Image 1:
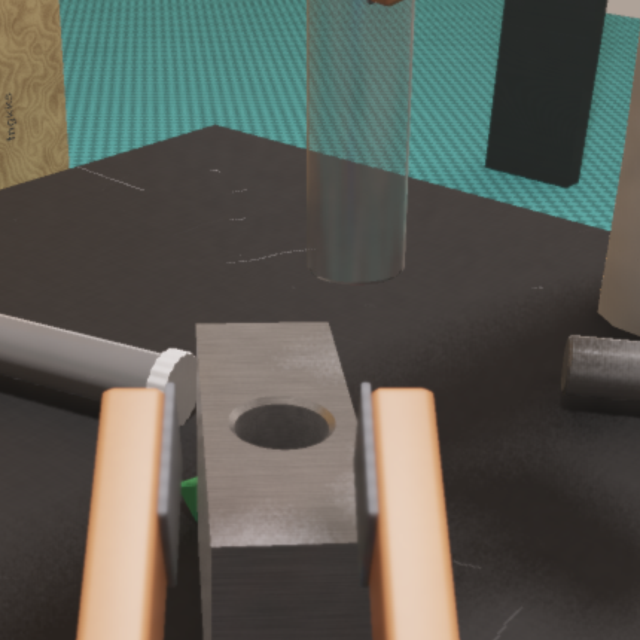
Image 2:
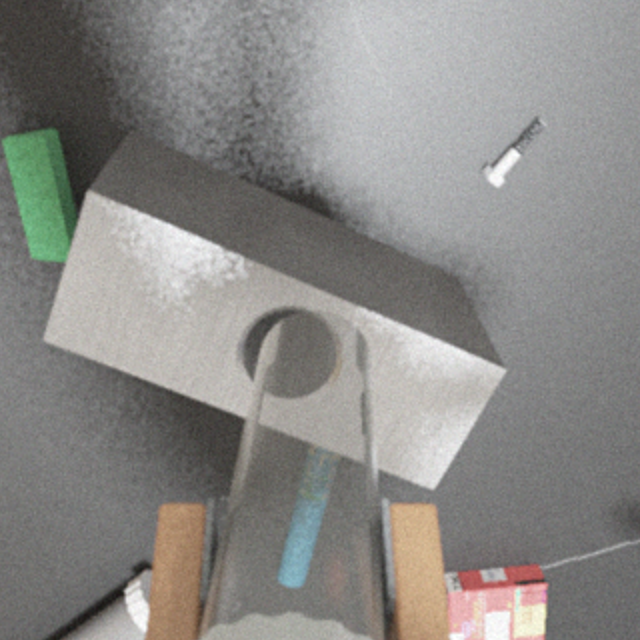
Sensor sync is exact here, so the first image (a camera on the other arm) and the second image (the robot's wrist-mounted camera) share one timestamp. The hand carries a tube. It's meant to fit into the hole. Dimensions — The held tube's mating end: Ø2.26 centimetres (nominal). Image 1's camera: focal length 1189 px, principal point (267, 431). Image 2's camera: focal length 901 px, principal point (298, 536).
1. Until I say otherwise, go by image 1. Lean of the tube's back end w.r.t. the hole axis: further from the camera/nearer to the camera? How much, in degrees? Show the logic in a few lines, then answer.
If it were straight, the tube would be seen about 67° from end-on
It's seen about 71° from end-on
Its back end leans 71 - 67 = 4° further from the camera, so its leading end points nearer to the camera
Answer: 4 degrees further
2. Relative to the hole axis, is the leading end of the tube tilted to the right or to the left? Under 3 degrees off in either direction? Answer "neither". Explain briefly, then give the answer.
Leading end at (355, 269)
50 mm back along its center line: (359, 45)
If it were straight, that would be at (369, 48)
The difference has a component of 9.9 px to the left
At about 4.75 px/mm, that's 9.9 / 4.75 = 2.1 mm
Its back end leans asin(2.1 / 50) = 2° that way, so its leading end points to the right
Answer: neither
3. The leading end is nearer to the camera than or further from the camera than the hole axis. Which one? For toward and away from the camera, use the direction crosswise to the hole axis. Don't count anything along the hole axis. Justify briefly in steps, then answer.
Image 1: leading end at (355, 269), hole at (281, 421)
Image 2: leading end at (315, 362), hole at (289, 358)
Let g be the gap along the axis, d the offset away from image 1's camera, and s the offset to the right in image 1
s ≈ 15.7 mm
In image 1 it looks 35.7 mm out along the axis: 0.87 g + 0.5 d - 0.02 s = 35.7
In image 2 it looks 5.1 mm across the axis (right is positive): -0.83 d + 0.55 s = 5.1
Solving: g = 38.9 mm, d = 4.3 mm
Answer: further
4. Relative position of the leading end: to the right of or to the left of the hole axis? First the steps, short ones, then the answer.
Leading end at (355, 269), hole at (281, 421)
Gap along the axis ≈ 39.1 mm
Pushed straight in, it lands at (345, 416)
Its miss has a component of 63.6 px to the right
Scale that way ≈ 4.06 px/mm
Offset = 63.6 / 4.06 = 15.7 mm
Answer: right
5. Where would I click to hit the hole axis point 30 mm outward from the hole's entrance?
(285, 310)
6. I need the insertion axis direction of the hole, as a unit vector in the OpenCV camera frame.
[-0.02, 0.86, 0.51]
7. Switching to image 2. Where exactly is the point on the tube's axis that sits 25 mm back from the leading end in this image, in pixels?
(310, 419)
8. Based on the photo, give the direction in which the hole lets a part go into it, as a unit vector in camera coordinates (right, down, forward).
[-0.02, -0.56, 0.83]
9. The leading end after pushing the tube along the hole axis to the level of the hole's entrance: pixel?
(309, 296)
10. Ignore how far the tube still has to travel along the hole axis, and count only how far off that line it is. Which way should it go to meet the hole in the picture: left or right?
Left
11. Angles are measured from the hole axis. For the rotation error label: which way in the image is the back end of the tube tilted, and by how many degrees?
Left, 4°
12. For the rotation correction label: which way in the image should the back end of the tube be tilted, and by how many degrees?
Right, 4°
